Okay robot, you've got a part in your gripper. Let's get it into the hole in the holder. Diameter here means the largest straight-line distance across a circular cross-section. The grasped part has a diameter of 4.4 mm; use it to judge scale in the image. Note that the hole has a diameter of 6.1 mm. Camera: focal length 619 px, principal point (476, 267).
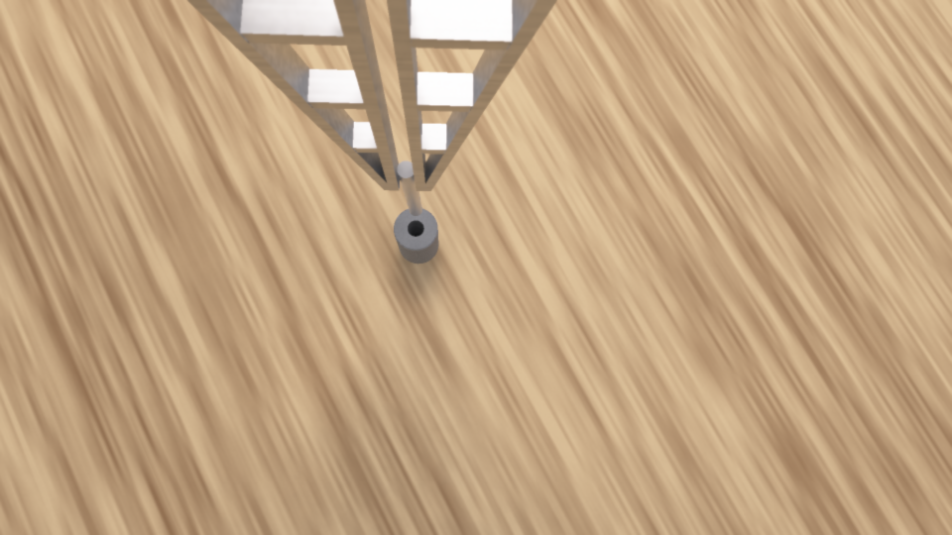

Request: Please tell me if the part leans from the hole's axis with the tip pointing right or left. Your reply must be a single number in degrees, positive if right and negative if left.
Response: -0.1
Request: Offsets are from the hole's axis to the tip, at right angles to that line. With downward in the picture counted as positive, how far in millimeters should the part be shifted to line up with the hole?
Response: +1.5 mm
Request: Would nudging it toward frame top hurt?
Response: Yes
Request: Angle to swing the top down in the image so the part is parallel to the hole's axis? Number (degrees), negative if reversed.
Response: -5.4
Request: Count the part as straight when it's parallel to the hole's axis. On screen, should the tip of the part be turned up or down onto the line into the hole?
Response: down
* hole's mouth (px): (415, 228)
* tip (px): (415, 209)
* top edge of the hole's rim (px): (415, 220)
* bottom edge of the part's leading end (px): (415, 216)
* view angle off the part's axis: 11.2°
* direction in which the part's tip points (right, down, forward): [-0.05, 0.10, 0.99]
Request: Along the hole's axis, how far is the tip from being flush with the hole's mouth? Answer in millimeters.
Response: Unclear from nearly end-on: probably 16 to 40 mm. A look from the side would settle it.
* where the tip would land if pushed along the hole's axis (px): (418, 224)
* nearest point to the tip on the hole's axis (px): (413, 213)
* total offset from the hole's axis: 1.7 mm
